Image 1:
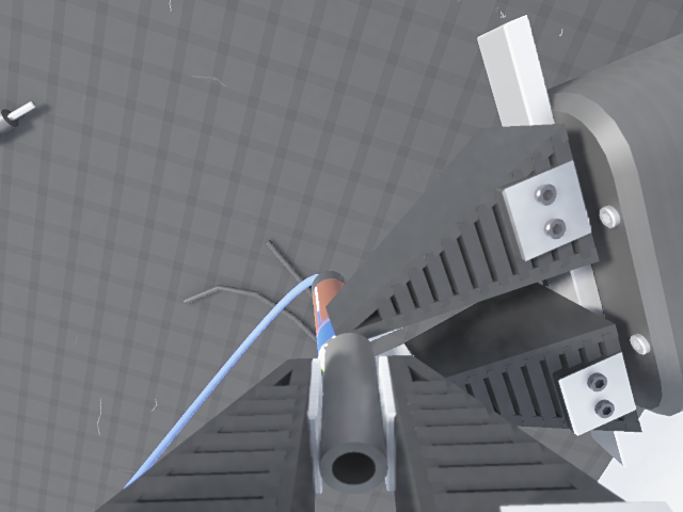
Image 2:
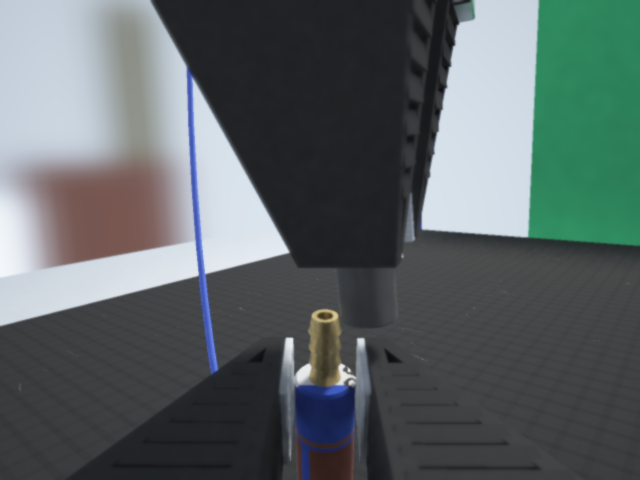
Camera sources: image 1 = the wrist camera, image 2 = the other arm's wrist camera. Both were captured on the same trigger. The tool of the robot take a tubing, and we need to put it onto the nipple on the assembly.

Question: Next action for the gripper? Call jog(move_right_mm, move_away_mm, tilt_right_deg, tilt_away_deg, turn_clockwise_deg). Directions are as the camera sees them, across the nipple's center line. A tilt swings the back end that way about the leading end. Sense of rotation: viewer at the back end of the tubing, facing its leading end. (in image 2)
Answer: jog(-9.2, 2.8, 6, -7, 0)
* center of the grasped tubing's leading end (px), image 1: (349, 353)
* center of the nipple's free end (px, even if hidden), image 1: (349, 387)
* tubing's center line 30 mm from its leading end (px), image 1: (353, 451)
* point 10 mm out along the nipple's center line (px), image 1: (354, 410)
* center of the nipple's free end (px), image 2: (325, 315)
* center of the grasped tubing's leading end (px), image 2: (369, 317)
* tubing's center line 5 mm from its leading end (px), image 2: (367, 294)
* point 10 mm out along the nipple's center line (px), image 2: (325, 272)
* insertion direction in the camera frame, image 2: [0.00, 0.94, 0.33]
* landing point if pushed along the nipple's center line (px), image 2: (368, 323)
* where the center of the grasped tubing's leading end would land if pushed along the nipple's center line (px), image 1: (349, 351)
